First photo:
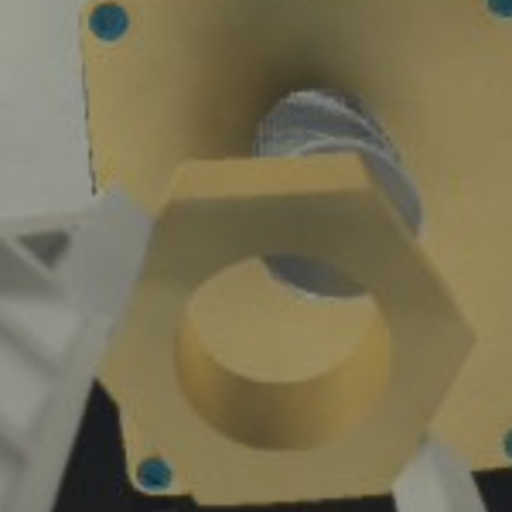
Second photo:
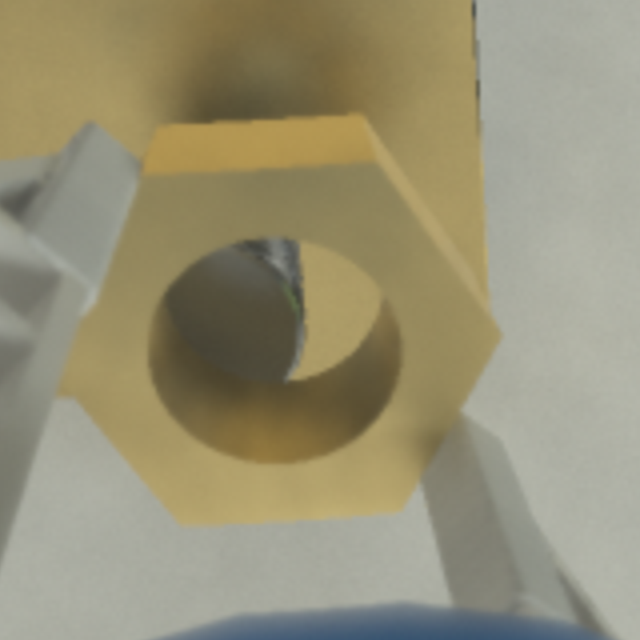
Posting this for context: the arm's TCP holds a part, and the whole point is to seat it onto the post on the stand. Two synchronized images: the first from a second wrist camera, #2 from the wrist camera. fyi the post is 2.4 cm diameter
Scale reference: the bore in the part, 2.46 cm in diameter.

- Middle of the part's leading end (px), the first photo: [279, 298]
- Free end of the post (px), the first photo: [337, 222]
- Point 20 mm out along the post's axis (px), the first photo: [348, 266]
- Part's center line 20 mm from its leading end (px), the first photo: [282, 355]
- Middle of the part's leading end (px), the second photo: [273, 284]
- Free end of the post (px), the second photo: [206, 334]
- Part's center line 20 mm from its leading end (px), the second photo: [274, 354]
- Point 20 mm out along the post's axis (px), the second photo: [198, 406]
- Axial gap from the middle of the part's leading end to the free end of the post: 5.9 mm
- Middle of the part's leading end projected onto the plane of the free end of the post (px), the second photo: [272, 266]
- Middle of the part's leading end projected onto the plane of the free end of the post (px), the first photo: [278, 284]
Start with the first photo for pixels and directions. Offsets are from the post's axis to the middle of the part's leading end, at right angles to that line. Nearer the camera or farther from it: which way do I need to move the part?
Nearer the camera.
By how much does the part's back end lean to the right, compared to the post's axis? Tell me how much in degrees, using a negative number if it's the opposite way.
0
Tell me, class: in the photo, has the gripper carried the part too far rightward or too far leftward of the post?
It has carried it too far leftward.
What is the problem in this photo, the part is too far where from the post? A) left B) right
A
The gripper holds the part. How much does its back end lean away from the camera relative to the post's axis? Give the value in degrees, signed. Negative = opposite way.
0
